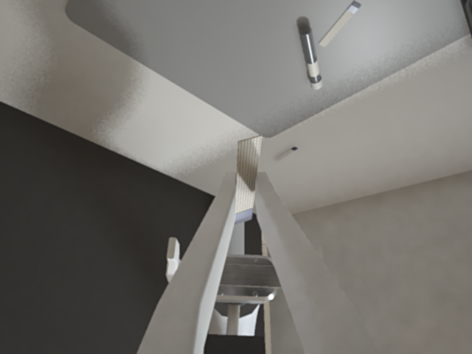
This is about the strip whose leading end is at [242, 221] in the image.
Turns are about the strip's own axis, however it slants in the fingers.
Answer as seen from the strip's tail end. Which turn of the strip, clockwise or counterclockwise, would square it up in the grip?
Clockwise
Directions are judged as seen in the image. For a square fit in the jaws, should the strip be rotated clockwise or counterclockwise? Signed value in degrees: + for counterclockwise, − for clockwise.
-23.5
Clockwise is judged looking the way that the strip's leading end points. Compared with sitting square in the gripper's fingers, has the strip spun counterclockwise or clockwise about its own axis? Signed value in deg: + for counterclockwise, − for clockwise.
23.5
